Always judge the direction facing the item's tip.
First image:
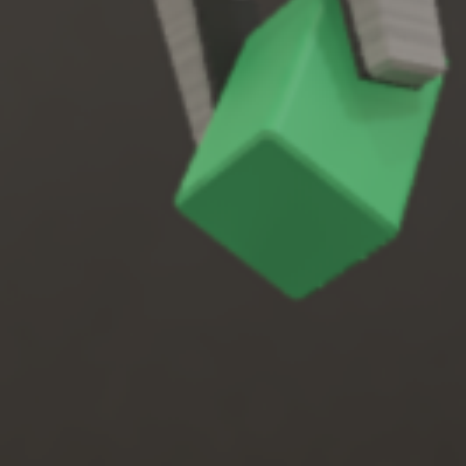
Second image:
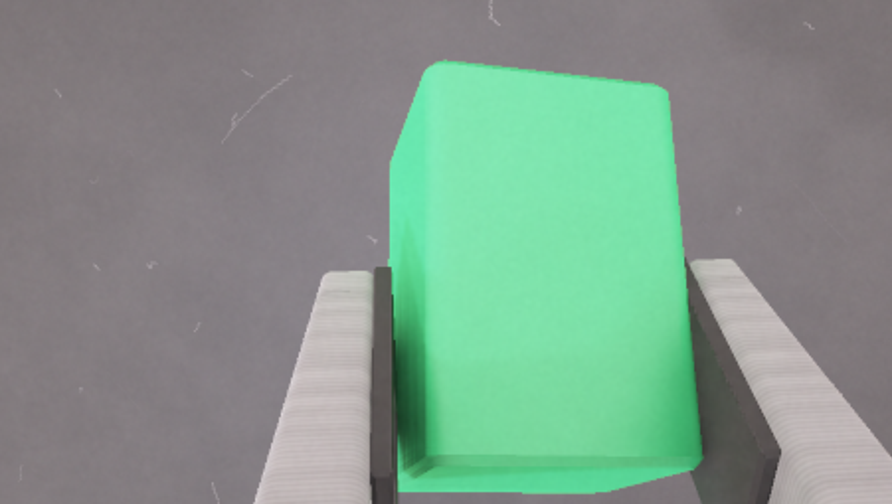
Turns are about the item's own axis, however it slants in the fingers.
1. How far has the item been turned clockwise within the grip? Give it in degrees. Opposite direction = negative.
-10
